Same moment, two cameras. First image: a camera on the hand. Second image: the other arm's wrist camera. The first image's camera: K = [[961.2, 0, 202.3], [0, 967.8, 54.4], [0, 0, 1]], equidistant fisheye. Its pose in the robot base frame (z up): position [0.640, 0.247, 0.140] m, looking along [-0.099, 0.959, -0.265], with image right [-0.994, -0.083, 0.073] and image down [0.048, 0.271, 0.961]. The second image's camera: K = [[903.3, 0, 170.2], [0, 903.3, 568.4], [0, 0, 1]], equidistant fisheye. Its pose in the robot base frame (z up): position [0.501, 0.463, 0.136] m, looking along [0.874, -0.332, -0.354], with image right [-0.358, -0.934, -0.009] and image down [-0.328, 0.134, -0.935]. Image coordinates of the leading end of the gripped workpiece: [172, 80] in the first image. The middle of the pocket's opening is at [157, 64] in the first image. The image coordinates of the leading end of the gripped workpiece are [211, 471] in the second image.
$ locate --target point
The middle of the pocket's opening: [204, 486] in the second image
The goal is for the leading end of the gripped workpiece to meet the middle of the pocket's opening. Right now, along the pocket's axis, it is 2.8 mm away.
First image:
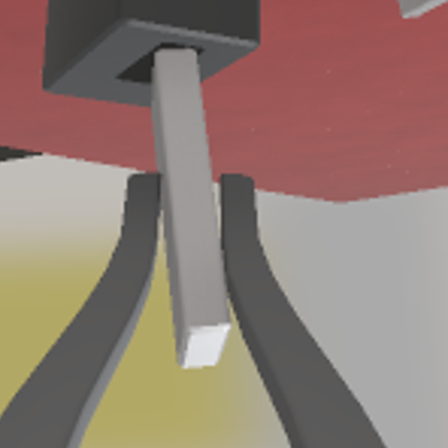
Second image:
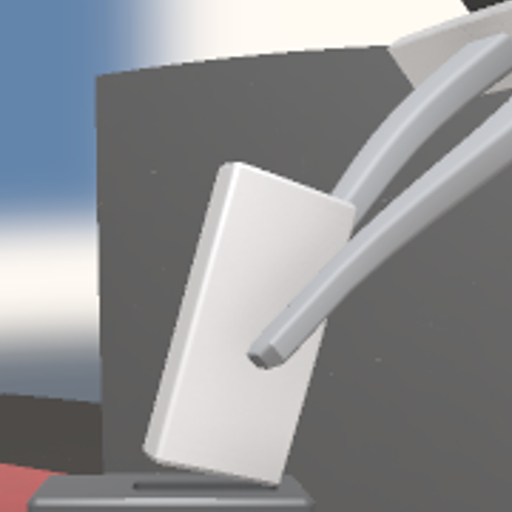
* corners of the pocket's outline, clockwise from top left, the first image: [112, 78], [163, 41], [208, 48], [152, 84]
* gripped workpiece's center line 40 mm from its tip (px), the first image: [198, 304]
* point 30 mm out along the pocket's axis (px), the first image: [152, 237]
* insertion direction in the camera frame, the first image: [0.02, -0.95, 0.32]
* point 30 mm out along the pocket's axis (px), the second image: [205, 300]
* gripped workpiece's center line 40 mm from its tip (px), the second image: [278, 228]
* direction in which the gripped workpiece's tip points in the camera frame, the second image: [-0.26, 0.93, 0.27]
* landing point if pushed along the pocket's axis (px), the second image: [210, 488]
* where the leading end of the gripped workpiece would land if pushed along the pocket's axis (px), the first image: [172, 65]

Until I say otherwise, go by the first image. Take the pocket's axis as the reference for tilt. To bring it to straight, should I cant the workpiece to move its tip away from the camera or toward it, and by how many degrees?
Tip toward the camera, 13°

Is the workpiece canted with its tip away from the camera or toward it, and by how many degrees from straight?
Tip away from the camera, 13°

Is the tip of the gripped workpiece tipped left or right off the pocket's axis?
left

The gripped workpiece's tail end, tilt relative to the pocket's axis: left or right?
right

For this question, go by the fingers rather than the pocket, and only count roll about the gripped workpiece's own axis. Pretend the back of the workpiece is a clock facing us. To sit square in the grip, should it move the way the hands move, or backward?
It should move backward, 3°.

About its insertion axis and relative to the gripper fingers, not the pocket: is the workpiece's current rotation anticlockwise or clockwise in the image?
clockwise

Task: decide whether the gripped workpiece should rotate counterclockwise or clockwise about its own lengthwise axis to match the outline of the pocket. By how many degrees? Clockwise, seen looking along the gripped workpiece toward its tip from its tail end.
clockwise, 21 degrees

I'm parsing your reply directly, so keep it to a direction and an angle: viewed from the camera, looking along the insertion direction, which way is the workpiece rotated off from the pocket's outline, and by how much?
counterclockwise 21°

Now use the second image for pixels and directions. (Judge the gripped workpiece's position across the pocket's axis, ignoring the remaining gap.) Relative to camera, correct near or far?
Far
